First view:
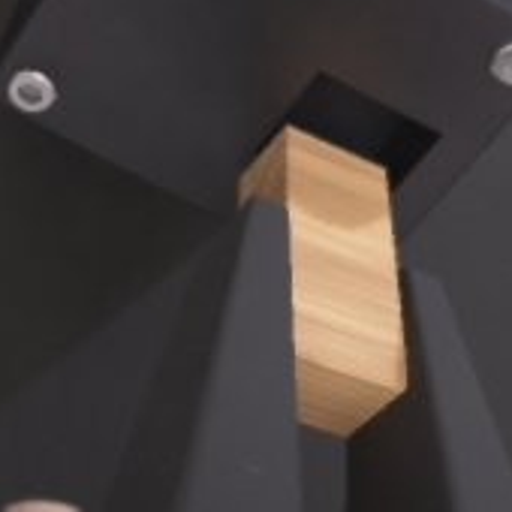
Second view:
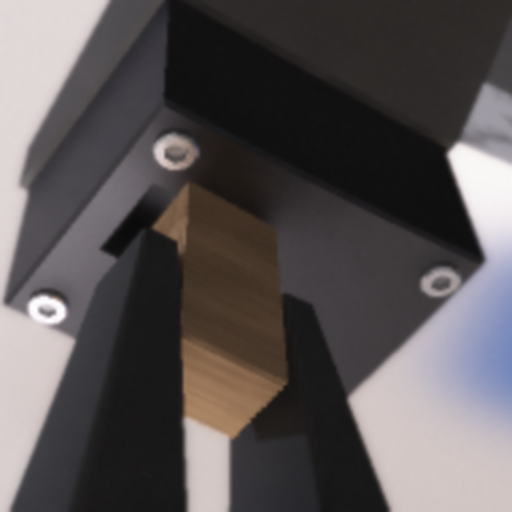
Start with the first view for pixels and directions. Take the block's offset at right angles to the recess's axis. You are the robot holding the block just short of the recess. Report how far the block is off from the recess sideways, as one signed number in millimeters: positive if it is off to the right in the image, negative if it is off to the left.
-4.6 mm

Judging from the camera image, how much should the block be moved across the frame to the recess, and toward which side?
4.6 mm toward the right

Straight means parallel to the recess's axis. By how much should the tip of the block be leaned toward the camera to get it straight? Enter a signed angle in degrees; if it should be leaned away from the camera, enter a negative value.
-6.2°

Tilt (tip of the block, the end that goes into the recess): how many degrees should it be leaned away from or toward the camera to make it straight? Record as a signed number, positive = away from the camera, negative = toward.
6.2°

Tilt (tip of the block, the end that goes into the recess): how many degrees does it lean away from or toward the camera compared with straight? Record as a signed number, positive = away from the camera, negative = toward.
-6.2°

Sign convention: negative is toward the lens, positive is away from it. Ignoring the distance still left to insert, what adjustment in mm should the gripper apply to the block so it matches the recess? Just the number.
-3.5

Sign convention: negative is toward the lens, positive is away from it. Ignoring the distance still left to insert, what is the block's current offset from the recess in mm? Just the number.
3.5

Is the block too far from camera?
Yes
